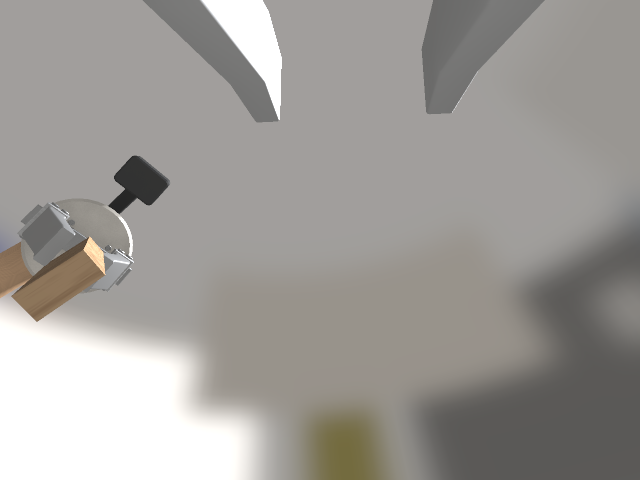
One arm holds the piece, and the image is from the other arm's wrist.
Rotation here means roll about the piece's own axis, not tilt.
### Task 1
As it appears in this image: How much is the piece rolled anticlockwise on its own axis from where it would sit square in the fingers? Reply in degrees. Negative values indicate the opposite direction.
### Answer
-15
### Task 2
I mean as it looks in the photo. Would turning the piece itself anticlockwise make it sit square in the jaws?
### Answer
yes
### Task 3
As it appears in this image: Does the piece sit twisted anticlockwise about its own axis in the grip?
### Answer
no
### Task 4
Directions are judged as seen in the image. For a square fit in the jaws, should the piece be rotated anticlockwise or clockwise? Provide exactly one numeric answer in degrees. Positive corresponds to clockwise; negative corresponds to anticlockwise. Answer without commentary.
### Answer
-15
